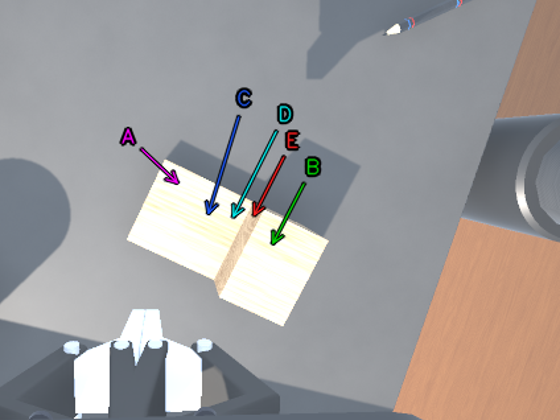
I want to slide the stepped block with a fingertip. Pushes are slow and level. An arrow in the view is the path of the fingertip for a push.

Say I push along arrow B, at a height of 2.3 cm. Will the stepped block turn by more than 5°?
Yes

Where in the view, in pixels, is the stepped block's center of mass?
(240, 245)

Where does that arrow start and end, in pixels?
From (304, 183) to (273, 243)
